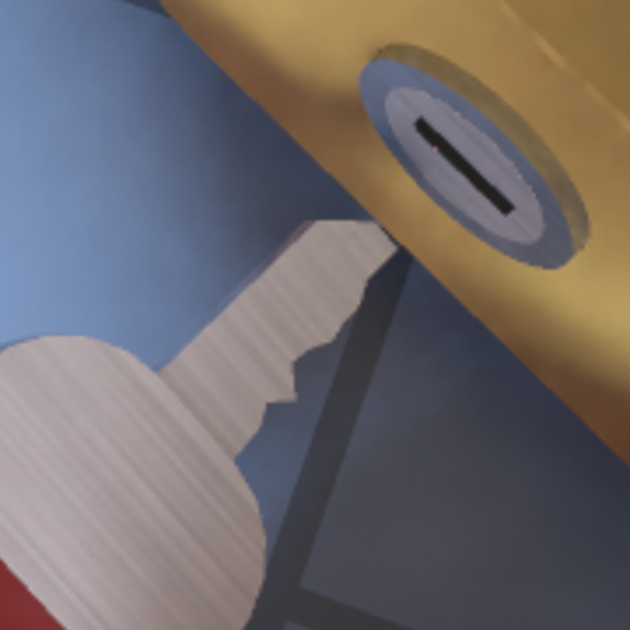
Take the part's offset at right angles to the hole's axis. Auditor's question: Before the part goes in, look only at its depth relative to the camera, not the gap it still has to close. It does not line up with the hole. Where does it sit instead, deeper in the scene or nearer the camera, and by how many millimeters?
Deeper in the scene, 1.2 mm
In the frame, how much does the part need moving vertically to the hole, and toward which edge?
0.6 mm, toward the bottom edge
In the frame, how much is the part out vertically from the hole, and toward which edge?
0.6 mm, toward the top edge
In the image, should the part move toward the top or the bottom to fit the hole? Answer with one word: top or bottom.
bottom
